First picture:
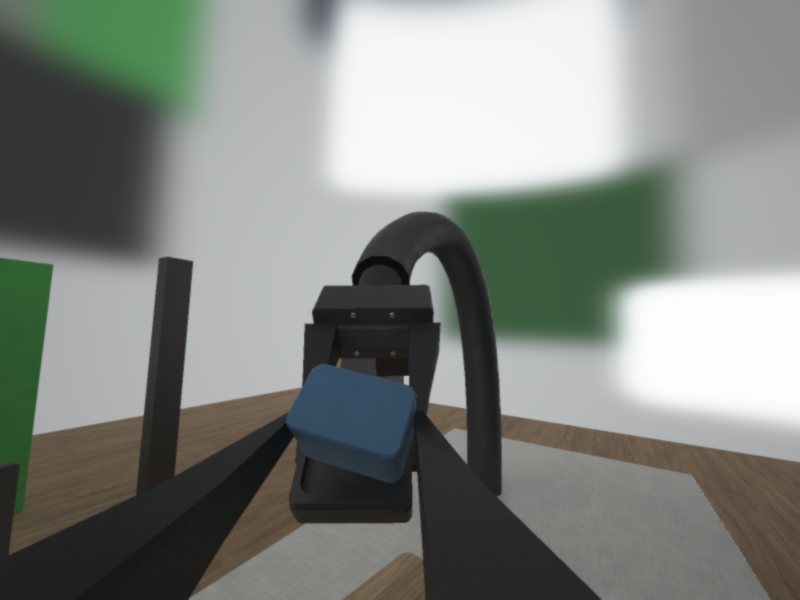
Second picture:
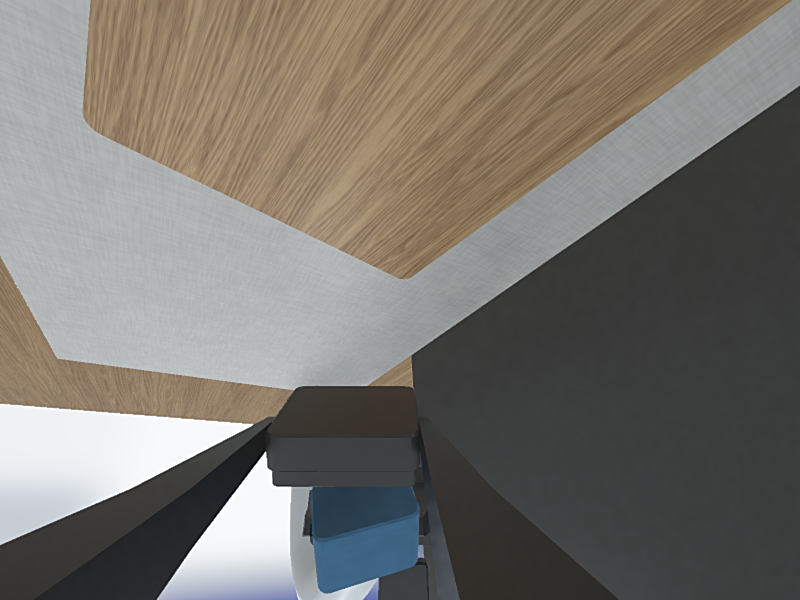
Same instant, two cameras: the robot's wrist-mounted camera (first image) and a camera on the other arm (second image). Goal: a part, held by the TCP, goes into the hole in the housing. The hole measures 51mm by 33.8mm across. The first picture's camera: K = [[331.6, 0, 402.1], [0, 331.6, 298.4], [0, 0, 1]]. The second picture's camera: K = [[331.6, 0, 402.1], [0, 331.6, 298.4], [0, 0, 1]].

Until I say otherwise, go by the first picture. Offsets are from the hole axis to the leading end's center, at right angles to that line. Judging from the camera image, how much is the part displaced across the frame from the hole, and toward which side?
6 mm toward the right
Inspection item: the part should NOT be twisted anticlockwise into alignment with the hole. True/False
False
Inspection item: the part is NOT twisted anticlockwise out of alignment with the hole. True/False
True
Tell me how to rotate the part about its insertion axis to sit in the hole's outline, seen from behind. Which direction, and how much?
Counterclockwise, 16 degrees
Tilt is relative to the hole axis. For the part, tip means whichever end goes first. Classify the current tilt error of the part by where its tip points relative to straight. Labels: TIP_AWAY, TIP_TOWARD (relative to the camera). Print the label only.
TIP_AWAY
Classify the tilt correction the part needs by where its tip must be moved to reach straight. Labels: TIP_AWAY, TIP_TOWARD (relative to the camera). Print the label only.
TIP_TOWARD
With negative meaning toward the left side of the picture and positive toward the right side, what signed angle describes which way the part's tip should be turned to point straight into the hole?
-2°
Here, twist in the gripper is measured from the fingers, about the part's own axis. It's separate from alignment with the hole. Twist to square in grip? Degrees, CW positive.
-16°
